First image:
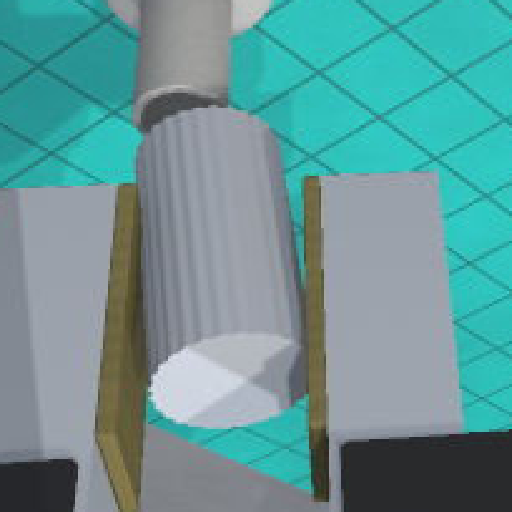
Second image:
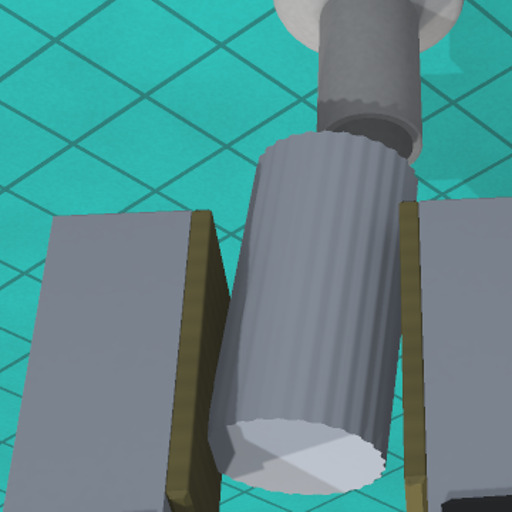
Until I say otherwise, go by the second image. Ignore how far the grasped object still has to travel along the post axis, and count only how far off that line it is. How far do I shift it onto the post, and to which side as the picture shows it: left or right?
3 mm to the right
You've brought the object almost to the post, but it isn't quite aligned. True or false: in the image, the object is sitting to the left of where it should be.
True
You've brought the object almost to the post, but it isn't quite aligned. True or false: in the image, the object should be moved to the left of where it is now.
False
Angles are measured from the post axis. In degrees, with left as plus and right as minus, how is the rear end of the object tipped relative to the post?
+7°
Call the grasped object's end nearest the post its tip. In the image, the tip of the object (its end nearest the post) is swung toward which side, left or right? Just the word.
right
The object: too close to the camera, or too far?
Too close
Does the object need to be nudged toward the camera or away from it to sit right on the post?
Away from it
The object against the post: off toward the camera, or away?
toward the camera
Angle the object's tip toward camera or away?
away
